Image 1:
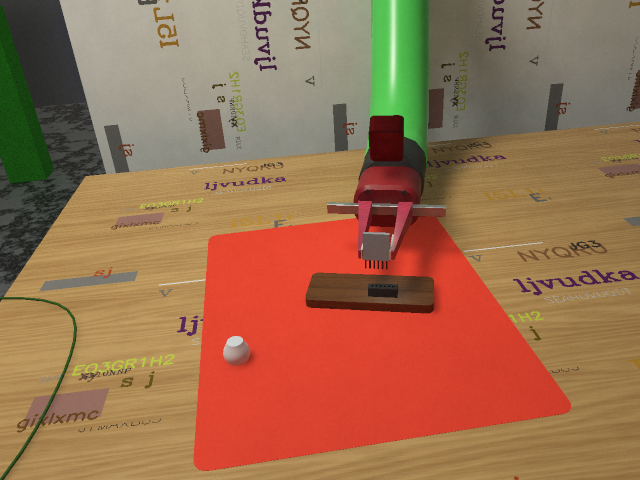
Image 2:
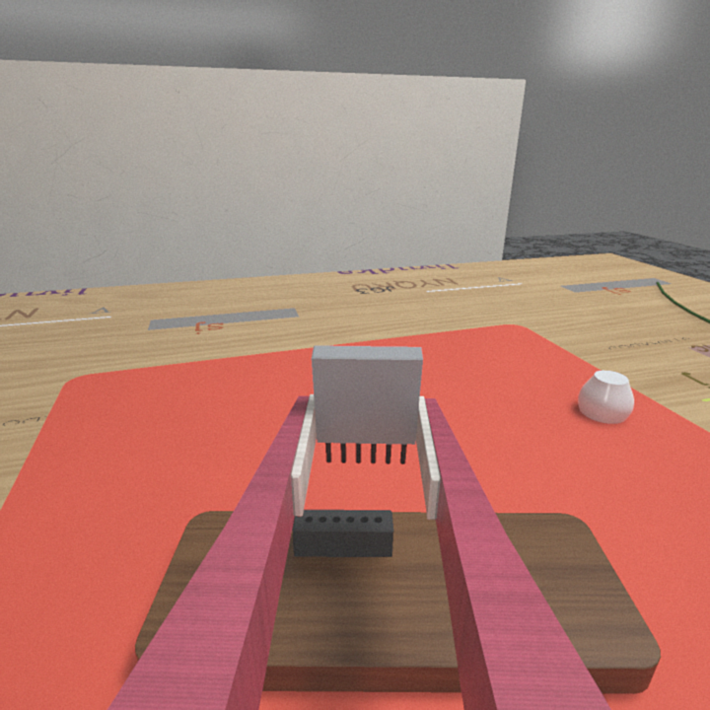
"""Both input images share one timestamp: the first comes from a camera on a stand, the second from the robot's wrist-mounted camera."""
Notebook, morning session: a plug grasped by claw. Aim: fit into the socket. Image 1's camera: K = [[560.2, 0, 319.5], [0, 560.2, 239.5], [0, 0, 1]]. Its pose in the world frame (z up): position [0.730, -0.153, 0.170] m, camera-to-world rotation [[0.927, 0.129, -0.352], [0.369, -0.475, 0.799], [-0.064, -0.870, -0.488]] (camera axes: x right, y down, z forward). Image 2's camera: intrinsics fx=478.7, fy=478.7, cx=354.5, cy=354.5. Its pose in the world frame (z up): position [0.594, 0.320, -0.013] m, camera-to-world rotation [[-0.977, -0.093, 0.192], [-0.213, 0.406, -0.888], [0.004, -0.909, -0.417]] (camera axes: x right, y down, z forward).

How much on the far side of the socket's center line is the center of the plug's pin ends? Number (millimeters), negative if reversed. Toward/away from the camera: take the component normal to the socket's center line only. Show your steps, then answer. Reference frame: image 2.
Image 2: tip at (365, 461), socket at (343, 519)
Image 1: tip at (376, 268), socket at (382, 286)
Let g be the gap along the axis, d the offset away from image 2's camera, and s the offset to the right in image 2
s ≈ 5.4 mm
In image 2 it looks 12.8 mm out along the axis: 0.72 g + 0.69 d - 0.02 s = 12.8
In image 1 it looks 14.6 mm out along the axis: 0.83 g - 0.56 d + 0.04 s = 14.6
Solving: g = 17.6 mm, d = 0.4 mm
So: 0.4
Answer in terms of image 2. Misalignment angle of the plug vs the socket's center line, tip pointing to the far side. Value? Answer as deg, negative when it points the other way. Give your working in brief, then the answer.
If it were straight, the plug would be seen about 53° from end-on
It's seen about 43° from end-on
Its back end leans 53 - 43 = 10° to the near side, so its tip points to the far side
So: 10
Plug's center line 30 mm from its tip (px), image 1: (376, 234)
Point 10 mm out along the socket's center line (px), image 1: (382, 276)
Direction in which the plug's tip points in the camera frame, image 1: [0.03, 0.94, 0.34]
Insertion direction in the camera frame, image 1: [0.06, 0.87, 0.49]
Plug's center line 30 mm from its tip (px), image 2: (367, 357)
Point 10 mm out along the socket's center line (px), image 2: (343, 487)
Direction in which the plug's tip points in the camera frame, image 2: [0.00, 0.83, 0.56]
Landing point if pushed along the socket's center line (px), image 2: (364, 518)
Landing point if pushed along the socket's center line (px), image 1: (376, 285)
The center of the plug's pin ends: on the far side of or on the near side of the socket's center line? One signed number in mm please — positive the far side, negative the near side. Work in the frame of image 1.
0.2
